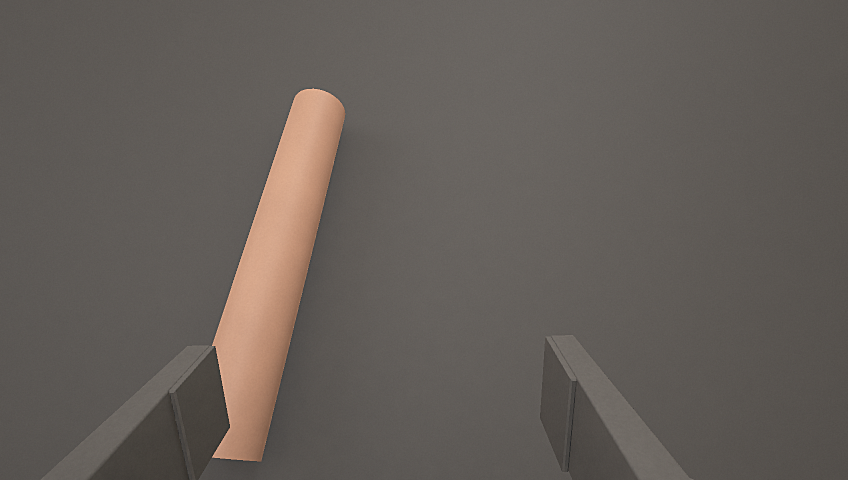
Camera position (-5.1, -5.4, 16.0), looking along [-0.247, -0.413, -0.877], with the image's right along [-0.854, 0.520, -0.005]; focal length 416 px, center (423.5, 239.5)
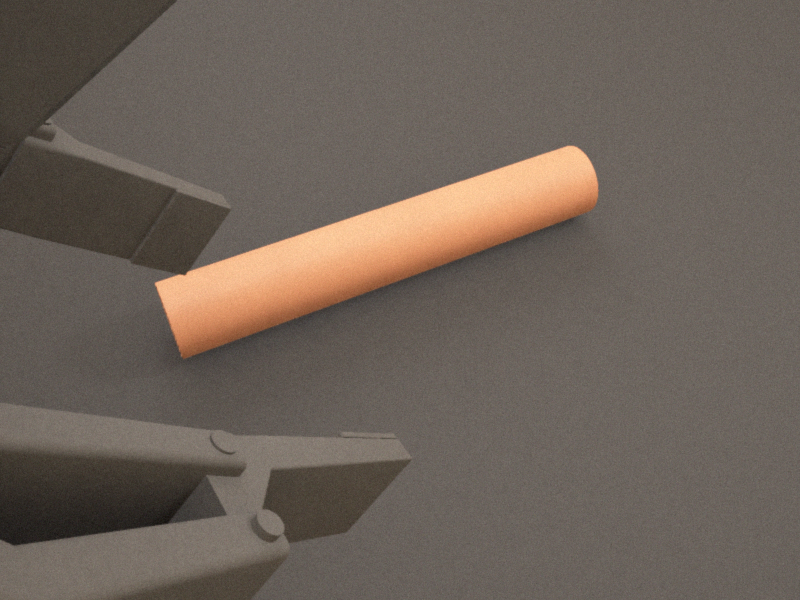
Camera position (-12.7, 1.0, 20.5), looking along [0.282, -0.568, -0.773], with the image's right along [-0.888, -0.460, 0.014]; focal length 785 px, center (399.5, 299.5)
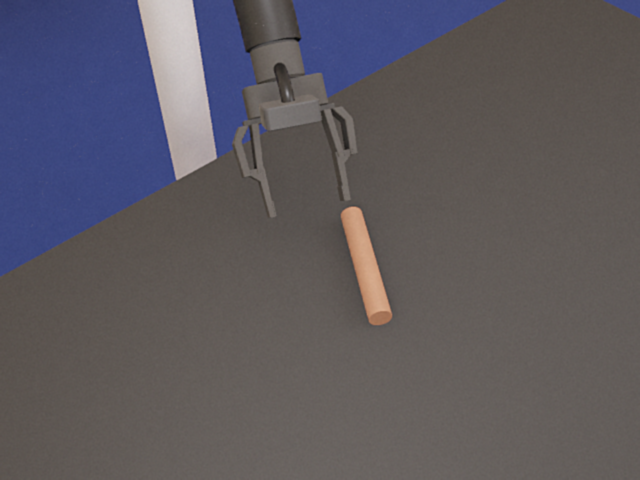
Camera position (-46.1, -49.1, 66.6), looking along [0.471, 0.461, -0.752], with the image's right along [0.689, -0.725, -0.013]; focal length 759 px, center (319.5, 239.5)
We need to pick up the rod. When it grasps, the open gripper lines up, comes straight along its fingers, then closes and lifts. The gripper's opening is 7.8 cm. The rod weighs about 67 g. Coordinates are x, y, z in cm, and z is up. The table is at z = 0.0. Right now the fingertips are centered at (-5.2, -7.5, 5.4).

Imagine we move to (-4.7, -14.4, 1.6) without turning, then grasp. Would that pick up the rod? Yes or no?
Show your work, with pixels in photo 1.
Open fingertips: (195, 253) and (395, 248)
Their height above the table: 1.6 cm
Way in: clear.
The fingers overlap it by 2.5 cm from their tips.
Width at the pads: 2.4 cm
Once gripped, the pads press on it head-on.
Weight: about 67 g
Center of mass: (280, 245)
The pads can hold that.
Answer: Yes
